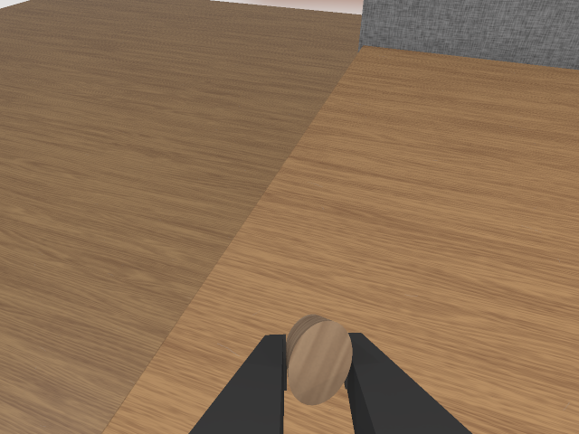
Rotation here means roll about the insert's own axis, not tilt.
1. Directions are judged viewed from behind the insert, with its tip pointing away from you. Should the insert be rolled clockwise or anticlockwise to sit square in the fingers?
anticlockwise

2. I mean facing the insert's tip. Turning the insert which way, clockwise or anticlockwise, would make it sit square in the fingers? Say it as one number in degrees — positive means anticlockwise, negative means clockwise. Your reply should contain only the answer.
-27
